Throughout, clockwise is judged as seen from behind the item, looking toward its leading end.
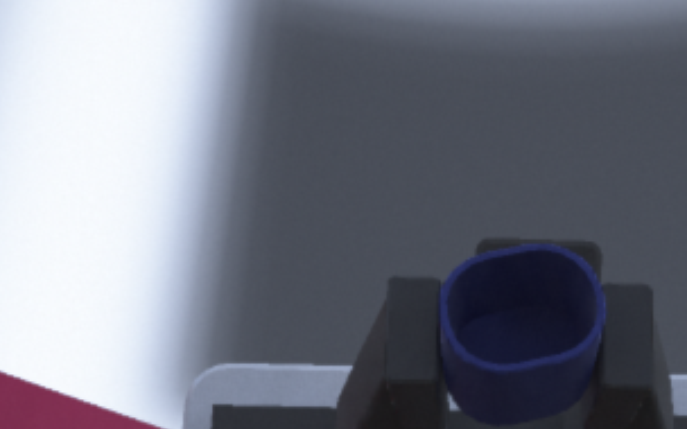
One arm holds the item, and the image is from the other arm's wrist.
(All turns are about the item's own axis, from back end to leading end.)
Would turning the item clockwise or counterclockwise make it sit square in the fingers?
counterclockwise

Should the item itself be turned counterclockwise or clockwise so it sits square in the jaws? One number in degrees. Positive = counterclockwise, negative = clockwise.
15
